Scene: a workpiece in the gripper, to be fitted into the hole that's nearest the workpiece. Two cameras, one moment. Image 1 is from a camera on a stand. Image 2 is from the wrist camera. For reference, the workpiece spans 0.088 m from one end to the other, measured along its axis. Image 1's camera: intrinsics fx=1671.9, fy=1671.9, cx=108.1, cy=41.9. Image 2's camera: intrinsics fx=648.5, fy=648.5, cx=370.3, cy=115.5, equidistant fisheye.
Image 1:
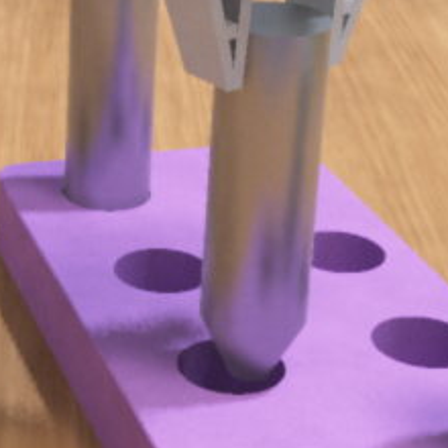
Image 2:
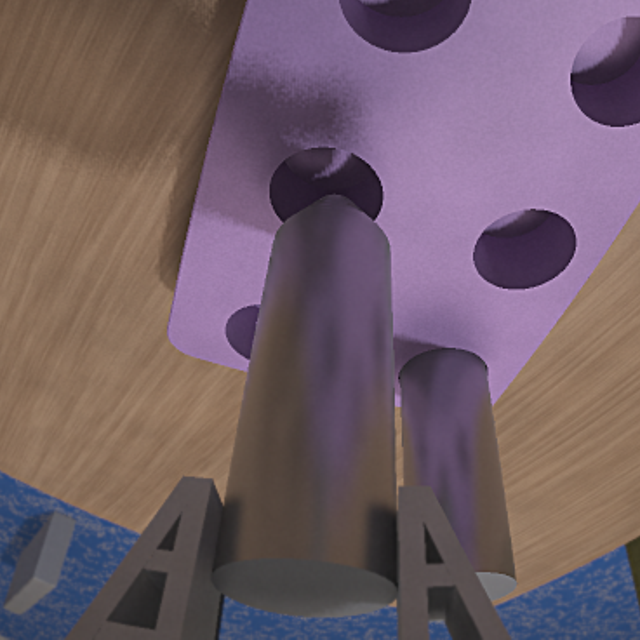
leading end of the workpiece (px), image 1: (248, 370)
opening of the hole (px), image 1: (231, 365)
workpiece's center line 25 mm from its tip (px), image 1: (255, 275)
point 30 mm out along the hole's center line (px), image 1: (239, 251)
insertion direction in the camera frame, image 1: [-0.04, 0.94, 0.33]
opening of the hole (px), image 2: (325, 196)
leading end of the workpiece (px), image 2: (335, 211)
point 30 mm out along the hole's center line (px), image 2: (315, 287)
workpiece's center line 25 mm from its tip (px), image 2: (328, 286)
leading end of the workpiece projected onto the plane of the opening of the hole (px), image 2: (335, 210)
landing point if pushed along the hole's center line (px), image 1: (248, 371)
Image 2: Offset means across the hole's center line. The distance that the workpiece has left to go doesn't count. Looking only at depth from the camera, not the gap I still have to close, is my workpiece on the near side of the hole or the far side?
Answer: It's on the far side.
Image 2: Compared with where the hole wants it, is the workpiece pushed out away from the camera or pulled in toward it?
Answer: Pushed out
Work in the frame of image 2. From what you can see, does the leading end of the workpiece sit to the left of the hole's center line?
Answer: no
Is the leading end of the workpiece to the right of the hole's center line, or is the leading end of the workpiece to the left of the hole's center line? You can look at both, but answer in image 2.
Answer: right
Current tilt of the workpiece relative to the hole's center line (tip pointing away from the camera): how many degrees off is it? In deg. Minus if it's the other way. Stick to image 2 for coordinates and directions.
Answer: 0
